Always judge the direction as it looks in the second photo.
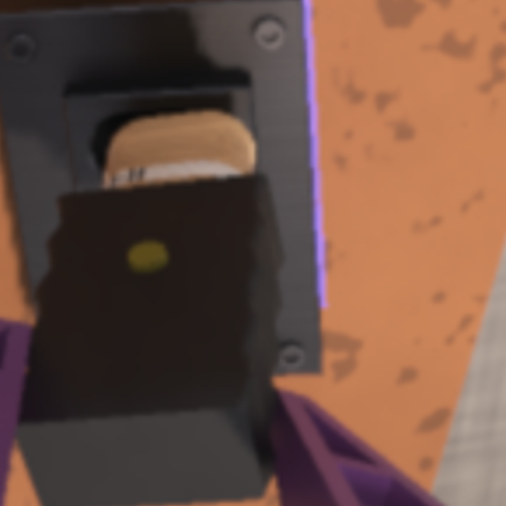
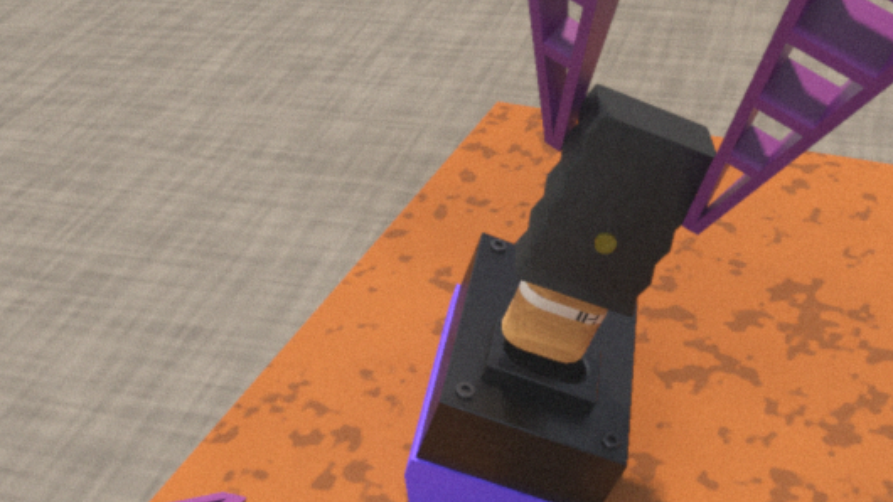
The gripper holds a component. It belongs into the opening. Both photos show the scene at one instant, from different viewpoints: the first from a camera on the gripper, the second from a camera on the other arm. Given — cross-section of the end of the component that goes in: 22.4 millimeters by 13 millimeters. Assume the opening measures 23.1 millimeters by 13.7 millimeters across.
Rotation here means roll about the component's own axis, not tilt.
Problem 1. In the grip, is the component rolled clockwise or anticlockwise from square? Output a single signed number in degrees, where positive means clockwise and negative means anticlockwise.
-26
